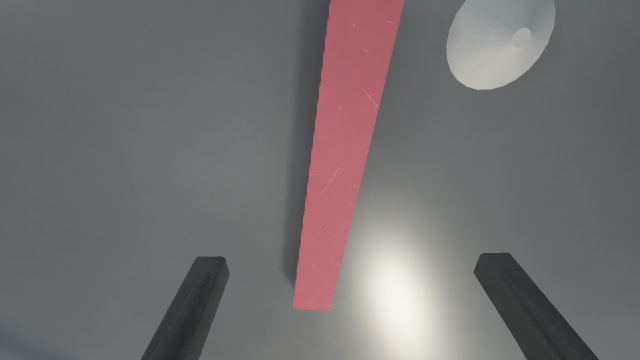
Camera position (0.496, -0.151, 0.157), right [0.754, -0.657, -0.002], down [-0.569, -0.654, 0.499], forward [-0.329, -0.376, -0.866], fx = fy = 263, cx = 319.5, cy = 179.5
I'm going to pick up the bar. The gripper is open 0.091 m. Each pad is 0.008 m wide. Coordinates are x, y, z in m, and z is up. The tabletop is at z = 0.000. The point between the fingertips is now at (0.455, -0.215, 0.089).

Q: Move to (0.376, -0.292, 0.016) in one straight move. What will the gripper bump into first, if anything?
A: Nothing

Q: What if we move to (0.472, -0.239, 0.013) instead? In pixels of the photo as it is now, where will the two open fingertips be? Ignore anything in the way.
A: (311, 179) and (456, 177)

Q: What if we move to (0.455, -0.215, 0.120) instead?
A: (192, 357) and (536, 354)

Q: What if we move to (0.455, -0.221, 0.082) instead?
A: (244, 262) and (474, 259)

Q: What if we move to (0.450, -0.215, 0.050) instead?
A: (245, 210) and (427, 208)

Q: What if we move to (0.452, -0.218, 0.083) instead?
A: (233, 261) and (464, 258)

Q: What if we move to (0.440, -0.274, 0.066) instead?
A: (308, 302) and (475, 300)
